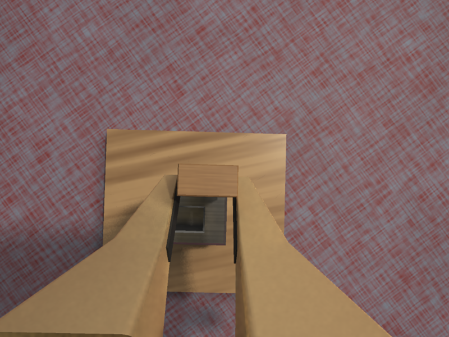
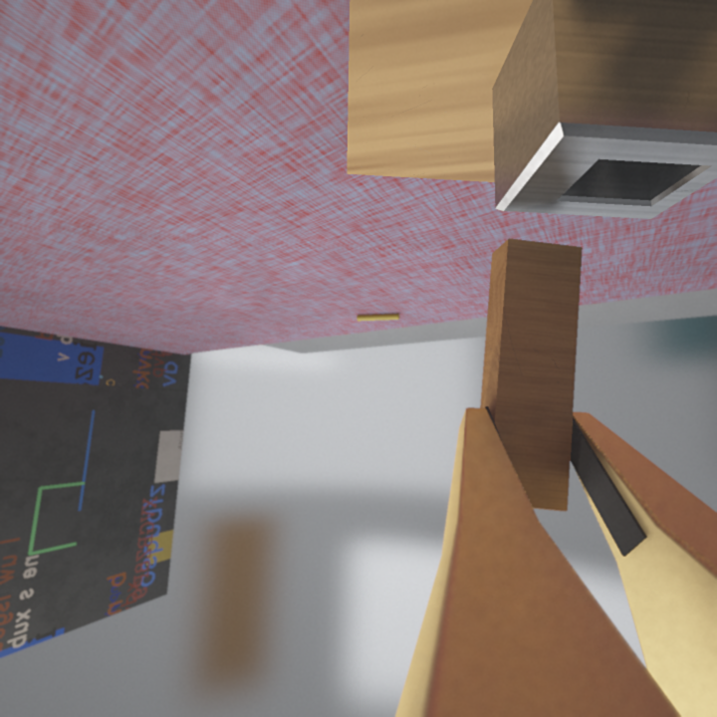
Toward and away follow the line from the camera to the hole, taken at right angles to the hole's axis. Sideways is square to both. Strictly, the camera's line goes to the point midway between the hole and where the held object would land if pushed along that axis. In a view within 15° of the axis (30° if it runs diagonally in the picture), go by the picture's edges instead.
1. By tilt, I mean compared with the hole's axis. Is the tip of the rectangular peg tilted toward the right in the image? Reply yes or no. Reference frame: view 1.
no
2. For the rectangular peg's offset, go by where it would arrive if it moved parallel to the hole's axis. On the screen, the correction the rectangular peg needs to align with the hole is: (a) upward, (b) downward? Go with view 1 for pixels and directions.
(b) downward
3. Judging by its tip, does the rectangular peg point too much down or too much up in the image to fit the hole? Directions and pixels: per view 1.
down
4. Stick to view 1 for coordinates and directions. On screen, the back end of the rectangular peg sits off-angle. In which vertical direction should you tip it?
Down
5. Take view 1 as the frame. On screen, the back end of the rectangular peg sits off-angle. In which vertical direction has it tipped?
Up
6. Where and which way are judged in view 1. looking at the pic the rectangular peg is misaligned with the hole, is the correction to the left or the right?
to the left
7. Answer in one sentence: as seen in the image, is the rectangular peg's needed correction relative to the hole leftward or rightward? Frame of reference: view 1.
Its needed correction is leftward.
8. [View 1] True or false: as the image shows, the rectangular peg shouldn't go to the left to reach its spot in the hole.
False
